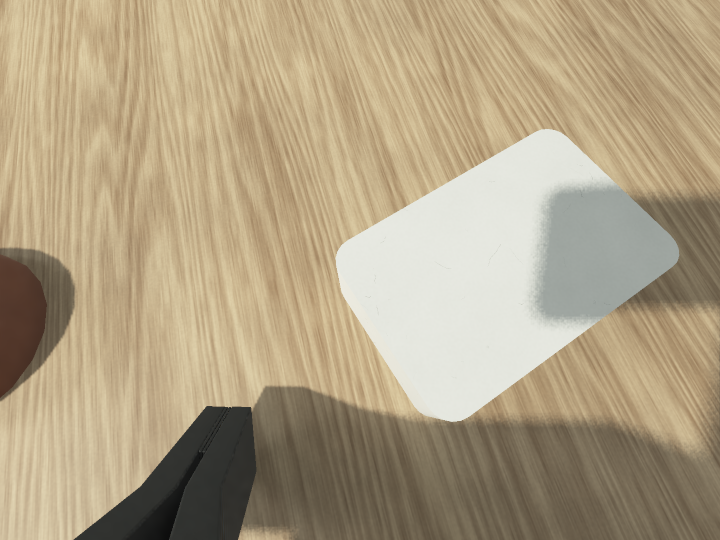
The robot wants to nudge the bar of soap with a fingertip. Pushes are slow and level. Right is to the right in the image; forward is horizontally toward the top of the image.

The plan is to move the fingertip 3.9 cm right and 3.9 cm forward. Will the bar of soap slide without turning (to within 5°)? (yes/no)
no

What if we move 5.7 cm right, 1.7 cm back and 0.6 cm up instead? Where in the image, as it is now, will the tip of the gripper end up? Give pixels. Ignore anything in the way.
[464, 525]

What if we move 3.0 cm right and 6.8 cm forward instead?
[349, 209]
